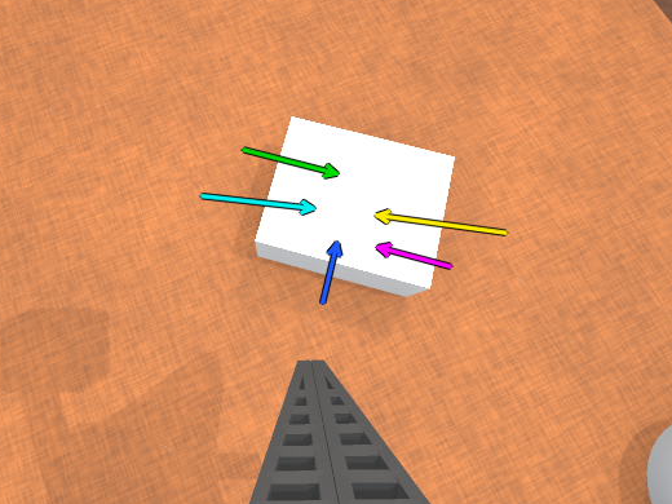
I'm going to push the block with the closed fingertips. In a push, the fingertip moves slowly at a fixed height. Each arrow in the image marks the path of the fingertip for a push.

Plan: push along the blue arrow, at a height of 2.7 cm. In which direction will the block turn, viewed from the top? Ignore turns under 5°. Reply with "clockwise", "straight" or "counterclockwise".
straight
